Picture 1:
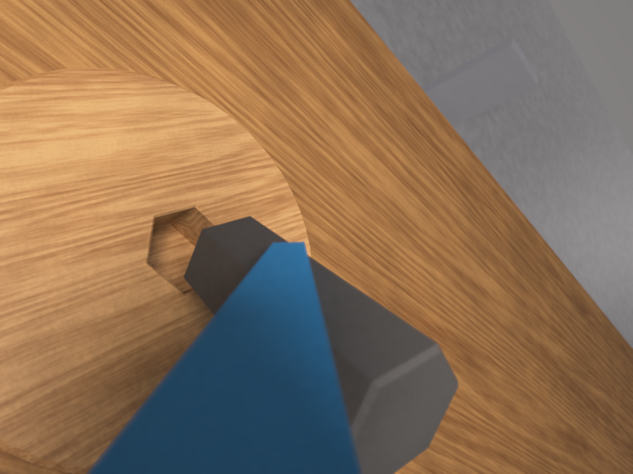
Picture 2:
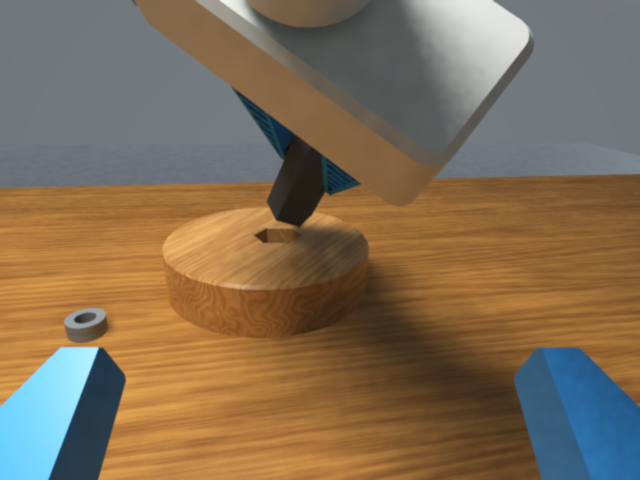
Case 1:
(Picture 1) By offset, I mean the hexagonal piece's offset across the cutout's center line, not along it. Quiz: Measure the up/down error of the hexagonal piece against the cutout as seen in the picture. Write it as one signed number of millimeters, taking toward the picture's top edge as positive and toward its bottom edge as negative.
-9.7 mm
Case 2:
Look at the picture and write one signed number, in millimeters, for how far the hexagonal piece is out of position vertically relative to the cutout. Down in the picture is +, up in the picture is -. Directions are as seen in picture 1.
+9.7 mm
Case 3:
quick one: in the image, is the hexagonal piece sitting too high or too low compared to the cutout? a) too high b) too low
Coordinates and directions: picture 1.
b
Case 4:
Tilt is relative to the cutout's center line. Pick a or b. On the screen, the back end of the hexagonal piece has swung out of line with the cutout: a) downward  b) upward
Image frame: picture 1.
a
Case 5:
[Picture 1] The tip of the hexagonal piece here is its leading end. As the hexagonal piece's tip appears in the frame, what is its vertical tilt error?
Tip tilted up
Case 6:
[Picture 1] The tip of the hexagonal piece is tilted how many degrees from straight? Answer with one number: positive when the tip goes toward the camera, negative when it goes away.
-18.0°
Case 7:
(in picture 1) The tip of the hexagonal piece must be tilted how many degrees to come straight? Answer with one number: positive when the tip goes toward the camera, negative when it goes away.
+18.0°
